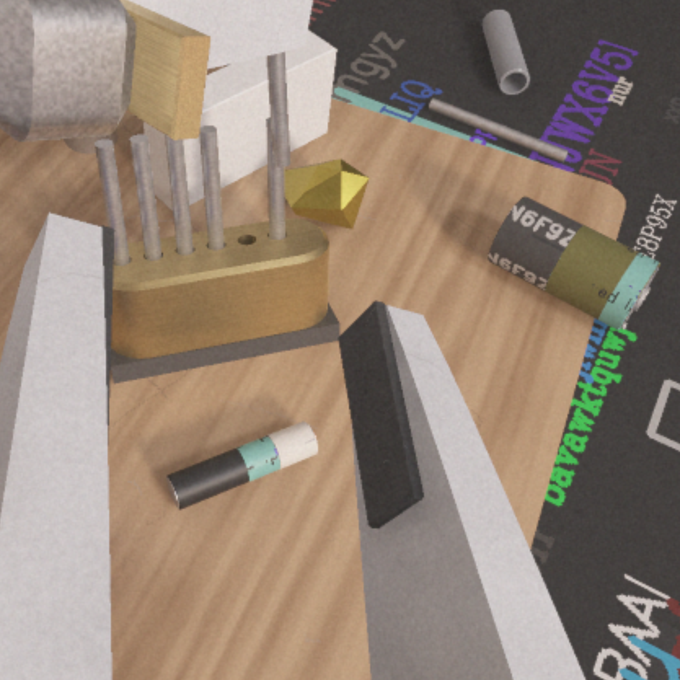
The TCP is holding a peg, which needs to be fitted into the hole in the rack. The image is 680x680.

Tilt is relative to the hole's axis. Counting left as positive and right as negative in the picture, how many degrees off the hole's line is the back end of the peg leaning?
2°

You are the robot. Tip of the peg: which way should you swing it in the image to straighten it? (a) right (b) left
b

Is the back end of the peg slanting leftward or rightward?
It slants leftward.

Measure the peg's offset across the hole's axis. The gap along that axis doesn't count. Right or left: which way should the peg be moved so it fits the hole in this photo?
left

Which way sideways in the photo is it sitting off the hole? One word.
right

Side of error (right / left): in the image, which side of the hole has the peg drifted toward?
Right

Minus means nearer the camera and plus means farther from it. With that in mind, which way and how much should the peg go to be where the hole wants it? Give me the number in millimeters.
+2.5 mm

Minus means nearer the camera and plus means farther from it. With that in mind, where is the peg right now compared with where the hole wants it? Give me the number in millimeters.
-2.5 mm

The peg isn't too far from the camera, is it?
No, it isn't.
